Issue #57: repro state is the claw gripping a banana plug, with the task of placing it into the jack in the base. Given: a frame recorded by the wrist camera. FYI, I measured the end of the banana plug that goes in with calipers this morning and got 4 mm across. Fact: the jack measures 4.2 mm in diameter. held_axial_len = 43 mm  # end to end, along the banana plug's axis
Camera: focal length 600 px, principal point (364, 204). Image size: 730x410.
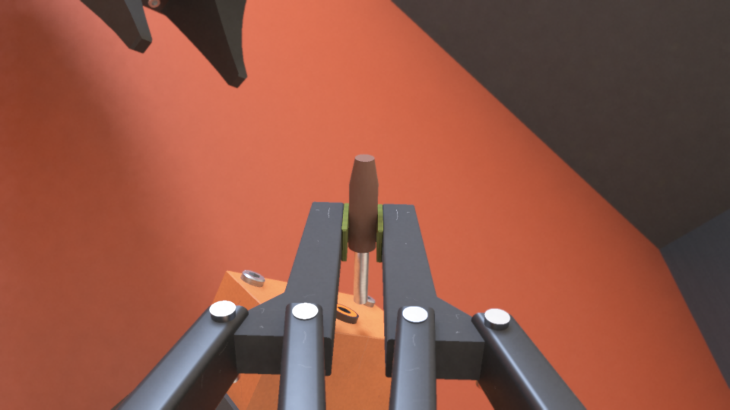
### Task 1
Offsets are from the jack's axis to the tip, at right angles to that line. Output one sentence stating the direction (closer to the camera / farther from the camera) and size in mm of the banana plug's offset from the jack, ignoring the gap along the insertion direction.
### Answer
The banana plug is 4.5 mm closer to the camera.

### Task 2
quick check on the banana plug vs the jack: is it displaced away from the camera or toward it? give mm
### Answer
toward the camera, 4.5 mm

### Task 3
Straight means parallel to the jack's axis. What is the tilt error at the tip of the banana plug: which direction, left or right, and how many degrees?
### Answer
Right, 18.6°

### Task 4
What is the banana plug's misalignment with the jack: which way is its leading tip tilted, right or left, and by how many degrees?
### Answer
Right, 18.6 degrees

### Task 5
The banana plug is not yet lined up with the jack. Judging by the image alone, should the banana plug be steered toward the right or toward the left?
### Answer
Toward the left

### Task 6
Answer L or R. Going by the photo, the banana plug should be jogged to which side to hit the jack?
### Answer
L

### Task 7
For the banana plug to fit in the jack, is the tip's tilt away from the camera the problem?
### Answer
Yes

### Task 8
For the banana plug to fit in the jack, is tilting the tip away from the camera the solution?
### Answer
No

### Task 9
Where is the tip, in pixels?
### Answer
(360, 301)

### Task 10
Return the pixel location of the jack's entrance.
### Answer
(344, 310)

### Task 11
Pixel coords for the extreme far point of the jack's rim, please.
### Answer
(345, 308)

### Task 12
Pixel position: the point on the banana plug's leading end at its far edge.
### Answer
(360, 298)

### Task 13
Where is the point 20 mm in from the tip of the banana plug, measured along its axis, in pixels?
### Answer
(362, 239)

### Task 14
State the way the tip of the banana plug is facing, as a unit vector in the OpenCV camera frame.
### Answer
[-0.03, 0.89, 0.45]

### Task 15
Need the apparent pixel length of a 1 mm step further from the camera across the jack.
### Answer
0.9

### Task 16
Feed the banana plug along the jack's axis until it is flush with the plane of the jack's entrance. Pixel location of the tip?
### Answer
(352, 318)

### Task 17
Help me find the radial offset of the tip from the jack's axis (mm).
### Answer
5.5
